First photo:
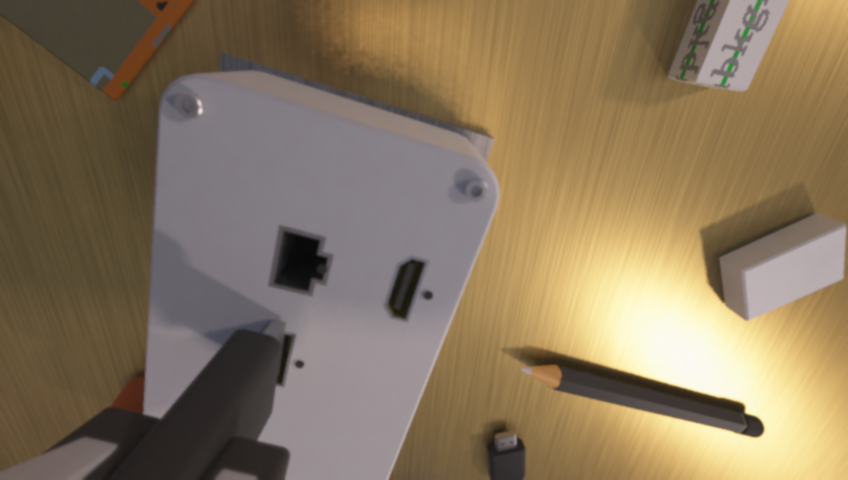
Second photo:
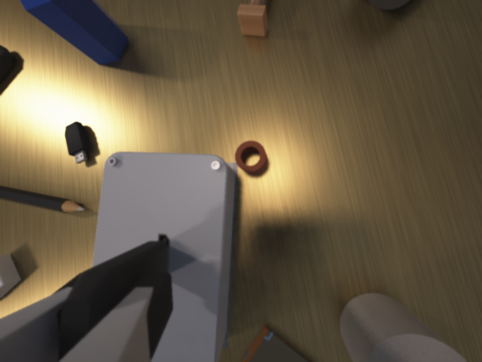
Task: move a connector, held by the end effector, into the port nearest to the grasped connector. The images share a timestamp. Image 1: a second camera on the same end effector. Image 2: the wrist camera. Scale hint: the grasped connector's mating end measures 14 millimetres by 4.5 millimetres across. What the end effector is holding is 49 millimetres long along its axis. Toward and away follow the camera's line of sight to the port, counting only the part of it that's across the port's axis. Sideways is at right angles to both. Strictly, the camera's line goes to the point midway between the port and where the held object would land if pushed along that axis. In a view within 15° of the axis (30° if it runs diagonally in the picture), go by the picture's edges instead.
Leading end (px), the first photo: (272, 345)
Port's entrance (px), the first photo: (276, 358)
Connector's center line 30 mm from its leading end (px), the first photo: (190, 469)
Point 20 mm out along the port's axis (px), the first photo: (242, 434)
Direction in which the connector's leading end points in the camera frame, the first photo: [0.06, -0.37, 0.93]
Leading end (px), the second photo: (164, 260)
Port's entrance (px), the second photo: (162, 251)
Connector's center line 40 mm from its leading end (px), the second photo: (103, 309)
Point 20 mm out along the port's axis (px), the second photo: (135, 265)
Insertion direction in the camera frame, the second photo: [0.10, 0.10, 0.99]
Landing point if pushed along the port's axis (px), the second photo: (164, 259)
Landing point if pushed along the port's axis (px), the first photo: (273, 344)
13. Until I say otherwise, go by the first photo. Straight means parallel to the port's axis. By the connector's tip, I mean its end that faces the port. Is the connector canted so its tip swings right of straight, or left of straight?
Right
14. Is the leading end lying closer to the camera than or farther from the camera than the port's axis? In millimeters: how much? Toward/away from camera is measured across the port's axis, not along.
Closer, 3.5 mm
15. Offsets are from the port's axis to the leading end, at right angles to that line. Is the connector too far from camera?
No
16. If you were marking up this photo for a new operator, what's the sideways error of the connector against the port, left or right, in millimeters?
Left, 1.9 mm
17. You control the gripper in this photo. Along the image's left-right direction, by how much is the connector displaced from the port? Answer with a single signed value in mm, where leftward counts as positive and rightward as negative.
+1.9 mm
